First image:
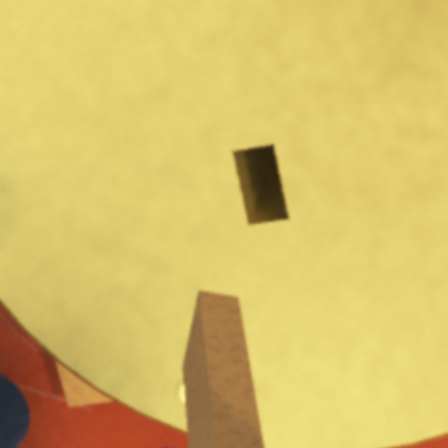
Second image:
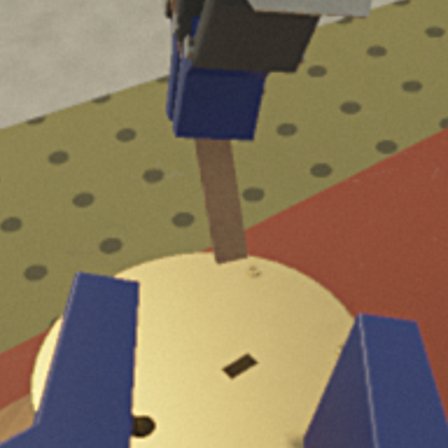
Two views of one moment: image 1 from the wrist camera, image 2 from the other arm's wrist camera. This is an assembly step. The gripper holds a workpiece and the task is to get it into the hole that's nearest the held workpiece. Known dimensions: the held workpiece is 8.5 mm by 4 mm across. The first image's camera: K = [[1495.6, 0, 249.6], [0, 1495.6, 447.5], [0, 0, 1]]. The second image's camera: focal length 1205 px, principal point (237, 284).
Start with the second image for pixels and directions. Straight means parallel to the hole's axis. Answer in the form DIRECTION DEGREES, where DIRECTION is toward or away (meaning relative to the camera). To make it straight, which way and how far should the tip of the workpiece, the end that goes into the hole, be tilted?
away 11

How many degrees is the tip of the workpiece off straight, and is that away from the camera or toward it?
11°, toward the camera

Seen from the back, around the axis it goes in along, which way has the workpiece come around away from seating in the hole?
Clockwise

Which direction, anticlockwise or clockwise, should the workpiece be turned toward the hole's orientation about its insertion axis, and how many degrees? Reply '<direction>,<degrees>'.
anticlockwise,24

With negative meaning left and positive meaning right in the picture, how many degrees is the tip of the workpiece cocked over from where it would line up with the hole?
3°
